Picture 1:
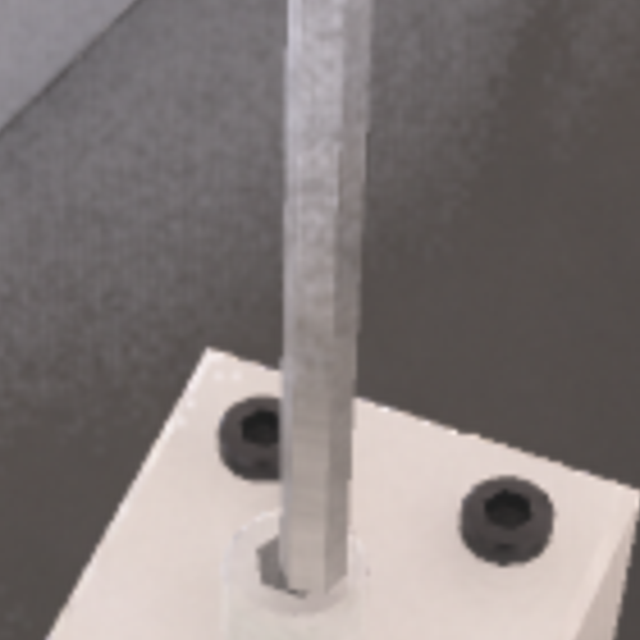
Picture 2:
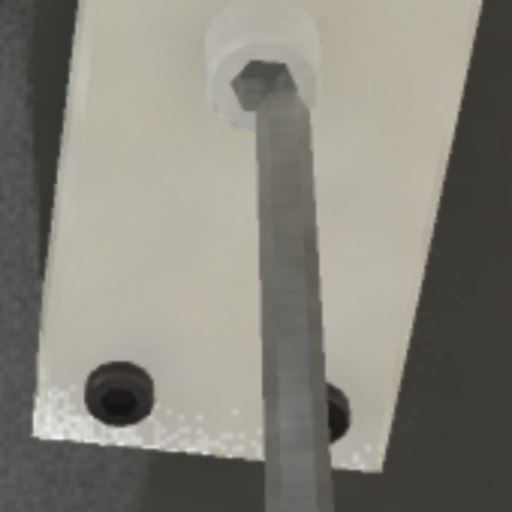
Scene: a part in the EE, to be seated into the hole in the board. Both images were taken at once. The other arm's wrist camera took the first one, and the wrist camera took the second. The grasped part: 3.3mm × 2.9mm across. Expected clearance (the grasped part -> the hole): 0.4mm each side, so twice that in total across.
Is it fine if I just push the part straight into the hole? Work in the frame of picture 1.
Not yet. Twist the part 10° clockwise, as seen from its tail end. Move the part 0.8 mm to the left and 1.3 mm further from the camera. Then slide it straight in.
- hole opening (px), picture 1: [295, 562]
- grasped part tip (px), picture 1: [312, 571]
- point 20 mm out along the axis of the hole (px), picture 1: [305, 274]
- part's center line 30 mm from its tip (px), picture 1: [327, 93]
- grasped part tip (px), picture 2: [282, 110]
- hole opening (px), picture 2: [264, 87]
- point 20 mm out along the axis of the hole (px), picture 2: [274, 278]
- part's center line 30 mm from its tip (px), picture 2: [295, 414]
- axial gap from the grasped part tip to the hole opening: 1.0 mm
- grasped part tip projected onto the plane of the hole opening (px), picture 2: [282, 101]
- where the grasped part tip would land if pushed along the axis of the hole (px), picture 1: [312, 584]
